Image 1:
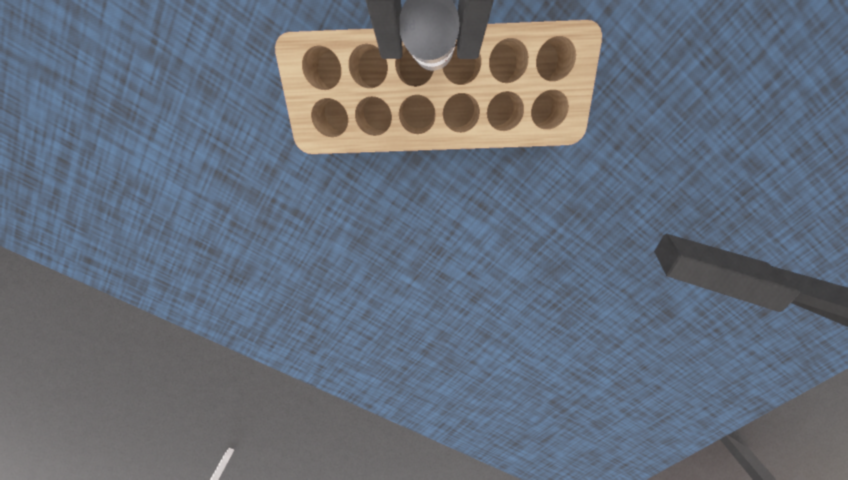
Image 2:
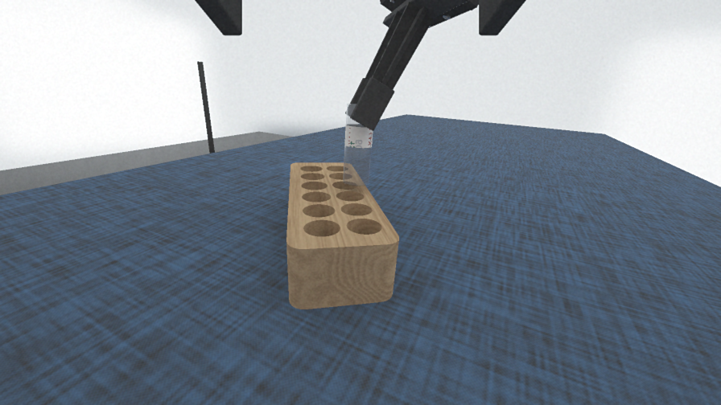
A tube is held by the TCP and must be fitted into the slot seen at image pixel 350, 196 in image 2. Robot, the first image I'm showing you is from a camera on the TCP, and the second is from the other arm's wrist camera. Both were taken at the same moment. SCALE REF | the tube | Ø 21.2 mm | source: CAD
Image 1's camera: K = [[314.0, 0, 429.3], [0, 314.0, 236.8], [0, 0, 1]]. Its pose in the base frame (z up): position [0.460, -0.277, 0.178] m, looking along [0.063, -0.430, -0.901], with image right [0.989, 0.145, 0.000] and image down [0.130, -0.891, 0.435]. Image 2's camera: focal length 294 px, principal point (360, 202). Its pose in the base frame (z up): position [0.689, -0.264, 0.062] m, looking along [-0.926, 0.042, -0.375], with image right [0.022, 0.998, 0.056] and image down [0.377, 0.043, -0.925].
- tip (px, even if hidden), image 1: (433, 47)
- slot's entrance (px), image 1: (461, 63)
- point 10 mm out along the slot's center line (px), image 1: (463, 61)
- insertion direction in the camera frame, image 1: [0.00, -0.43, 0.90]
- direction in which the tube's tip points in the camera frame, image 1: [0.03, -0.42, 0.91]
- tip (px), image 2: (355, 182)
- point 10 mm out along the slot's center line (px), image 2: (350, 183)
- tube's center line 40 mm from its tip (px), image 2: (359, 133)
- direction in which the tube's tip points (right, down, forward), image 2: [-0.07, 0.94, 0.34]
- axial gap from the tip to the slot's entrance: 5.4 mm
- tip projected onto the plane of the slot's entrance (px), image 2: (355, 189)
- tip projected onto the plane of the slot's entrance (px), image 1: (433, 49)

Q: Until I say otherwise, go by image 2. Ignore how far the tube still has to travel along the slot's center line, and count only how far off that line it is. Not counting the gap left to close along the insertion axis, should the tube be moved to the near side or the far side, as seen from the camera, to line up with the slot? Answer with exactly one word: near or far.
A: near

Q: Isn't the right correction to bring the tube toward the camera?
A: Yes

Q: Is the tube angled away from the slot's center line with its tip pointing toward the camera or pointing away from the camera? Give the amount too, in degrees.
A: toward, 2°

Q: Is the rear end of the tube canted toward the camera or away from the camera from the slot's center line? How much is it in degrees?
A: away, 2°
